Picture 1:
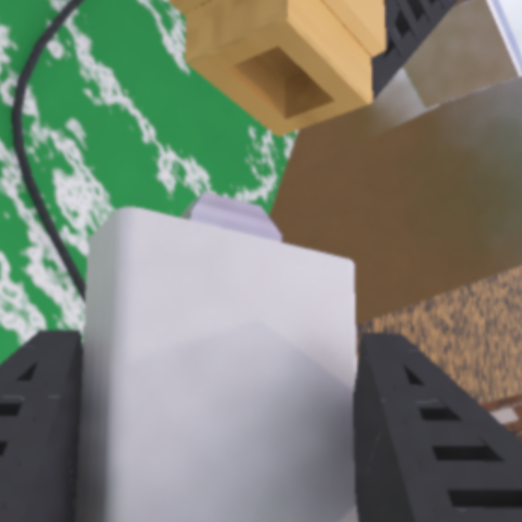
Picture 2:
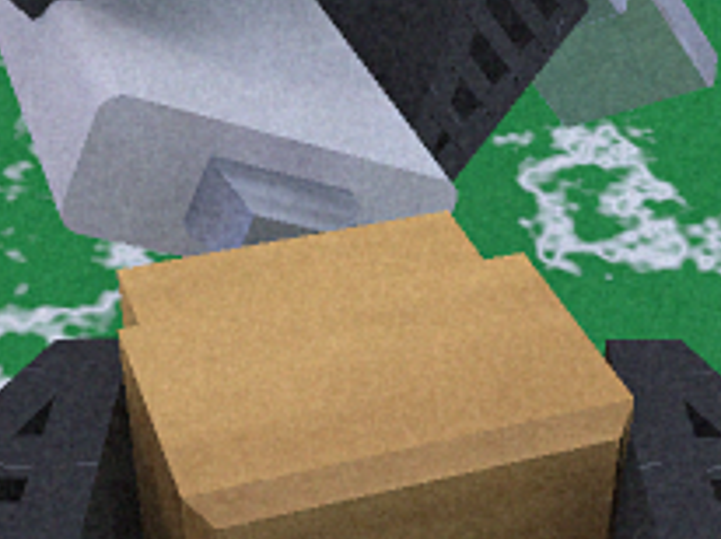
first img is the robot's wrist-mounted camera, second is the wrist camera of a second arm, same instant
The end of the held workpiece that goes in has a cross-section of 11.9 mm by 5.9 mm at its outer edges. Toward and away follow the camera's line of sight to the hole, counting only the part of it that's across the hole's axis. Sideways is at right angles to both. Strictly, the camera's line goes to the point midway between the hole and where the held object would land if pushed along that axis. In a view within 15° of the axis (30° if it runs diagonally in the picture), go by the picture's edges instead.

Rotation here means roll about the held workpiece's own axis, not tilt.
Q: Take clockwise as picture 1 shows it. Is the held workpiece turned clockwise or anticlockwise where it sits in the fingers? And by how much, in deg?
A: 28° clockwise
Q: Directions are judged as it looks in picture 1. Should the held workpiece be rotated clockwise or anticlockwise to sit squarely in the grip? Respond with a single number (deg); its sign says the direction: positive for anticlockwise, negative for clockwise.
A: 28
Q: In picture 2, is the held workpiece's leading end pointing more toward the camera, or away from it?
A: toward
